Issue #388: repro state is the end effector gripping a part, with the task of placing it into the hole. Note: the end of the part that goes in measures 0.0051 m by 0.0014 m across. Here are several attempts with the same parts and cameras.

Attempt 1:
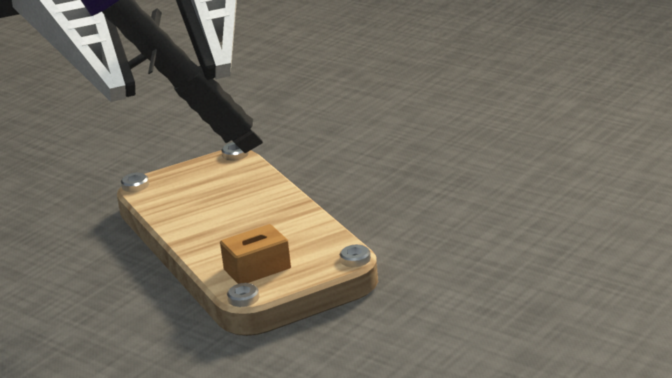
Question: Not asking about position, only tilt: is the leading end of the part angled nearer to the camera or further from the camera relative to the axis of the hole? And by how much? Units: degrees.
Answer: further, 6 degrees
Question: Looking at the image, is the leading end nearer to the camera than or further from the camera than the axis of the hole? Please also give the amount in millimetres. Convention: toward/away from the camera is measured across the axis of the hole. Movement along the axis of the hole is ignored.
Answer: further, 3 mm
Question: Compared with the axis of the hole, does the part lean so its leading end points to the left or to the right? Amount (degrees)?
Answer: right, 32 degrees
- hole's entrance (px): (253, 239)
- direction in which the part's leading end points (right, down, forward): [0.60, 0.63, 0.50]

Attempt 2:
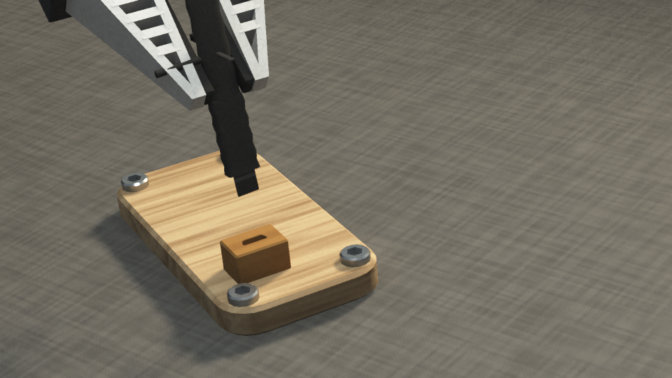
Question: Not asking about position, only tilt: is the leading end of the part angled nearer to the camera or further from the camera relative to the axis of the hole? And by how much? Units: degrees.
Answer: nearer, 6 degrees
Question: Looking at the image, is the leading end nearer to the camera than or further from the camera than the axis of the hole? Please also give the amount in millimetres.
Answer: 0 mm
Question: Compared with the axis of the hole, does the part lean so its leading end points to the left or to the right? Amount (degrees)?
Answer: right, 5 degrees
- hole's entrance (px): (253, 239)
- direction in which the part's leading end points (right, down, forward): [0.19, 0.90, 0.38]
